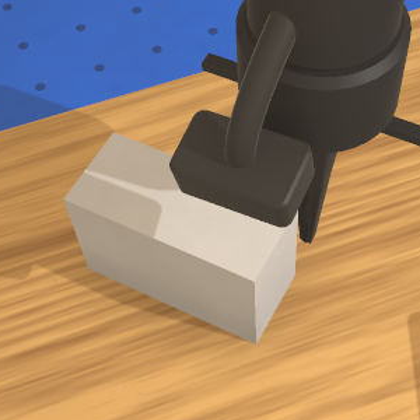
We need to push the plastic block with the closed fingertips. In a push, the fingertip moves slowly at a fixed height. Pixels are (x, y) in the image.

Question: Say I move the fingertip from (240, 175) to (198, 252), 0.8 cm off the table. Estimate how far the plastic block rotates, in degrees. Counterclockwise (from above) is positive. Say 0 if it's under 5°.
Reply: 0
